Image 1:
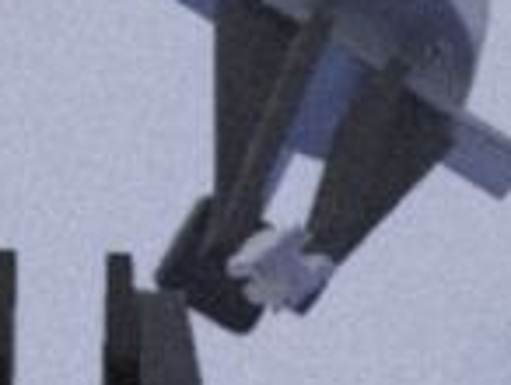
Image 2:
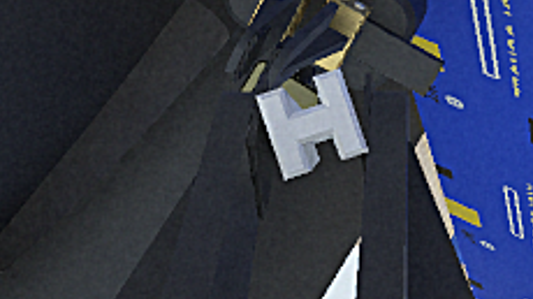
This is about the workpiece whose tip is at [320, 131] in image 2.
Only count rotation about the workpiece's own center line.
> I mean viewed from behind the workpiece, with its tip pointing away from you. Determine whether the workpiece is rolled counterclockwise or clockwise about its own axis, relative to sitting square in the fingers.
counterclockwise

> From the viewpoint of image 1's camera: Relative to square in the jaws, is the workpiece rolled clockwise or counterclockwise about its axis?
clockwise

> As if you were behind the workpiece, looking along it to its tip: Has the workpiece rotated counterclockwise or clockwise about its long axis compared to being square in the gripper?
counterclockwise

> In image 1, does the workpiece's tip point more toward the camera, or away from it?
toward
